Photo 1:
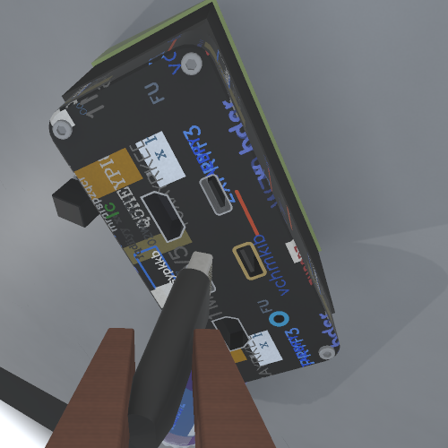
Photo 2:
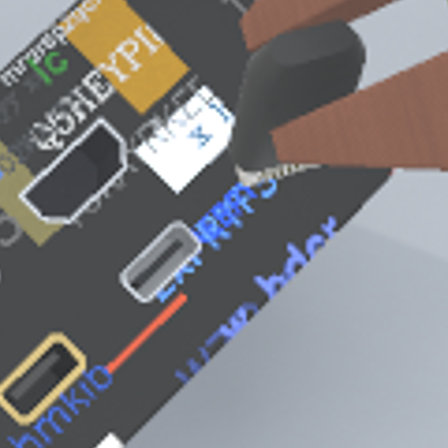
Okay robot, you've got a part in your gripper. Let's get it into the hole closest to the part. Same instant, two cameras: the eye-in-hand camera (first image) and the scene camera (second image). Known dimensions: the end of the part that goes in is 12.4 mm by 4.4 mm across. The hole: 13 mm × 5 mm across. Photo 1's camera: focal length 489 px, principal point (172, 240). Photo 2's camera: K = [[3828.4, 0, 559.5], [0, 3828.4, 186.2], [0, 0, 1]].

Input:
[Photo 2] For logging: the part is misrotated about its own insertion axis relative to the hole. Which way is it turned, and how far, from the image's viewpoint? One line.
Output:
clockwise 28 degrees

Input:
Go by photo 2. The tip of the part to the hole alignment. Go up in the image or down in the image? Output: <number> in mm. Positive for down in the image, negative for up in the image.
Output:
3.2

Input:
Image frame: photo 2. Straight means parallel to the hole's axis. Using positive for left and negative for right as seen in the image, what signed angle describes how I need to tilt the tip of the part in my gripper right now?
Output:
12°

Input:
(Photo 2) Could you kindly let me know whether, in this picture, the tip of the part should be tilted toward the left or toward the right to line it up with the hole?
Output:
The tip should be tilted toward the left.

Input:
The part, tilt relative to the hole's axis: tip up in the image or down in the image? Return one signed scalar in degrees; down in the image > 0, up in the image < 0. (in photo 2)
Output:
8
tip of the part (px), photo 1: (202, 272)
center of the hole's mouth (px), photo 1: (216, 195)
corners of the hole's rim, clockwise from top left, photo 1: (200, 180), (214, 174), (231, 209), (217, 214)
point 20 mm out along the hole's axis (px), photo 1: (214, 227)
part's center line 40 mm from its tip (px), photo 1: (142, 433)
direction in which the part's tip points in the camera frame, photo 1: [0.30, -0.62, 0.73]
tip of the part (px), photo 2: (278, 162)
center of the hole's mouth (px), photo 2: (161, 261)
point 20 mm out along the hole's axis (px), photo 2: (199, 229)
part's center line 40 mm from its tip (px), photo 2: (312, 42)
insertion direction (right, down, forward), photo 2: [-0.38, 0.25, 0.89]
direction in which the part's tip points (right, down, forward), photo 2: [-0.18, 0.39, 0.90]
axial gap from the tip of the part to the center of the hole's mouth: 47.9 mm
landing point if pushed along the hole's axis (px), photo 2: (181, 243)
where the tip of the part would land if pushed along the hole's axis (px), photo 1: (210, 183)
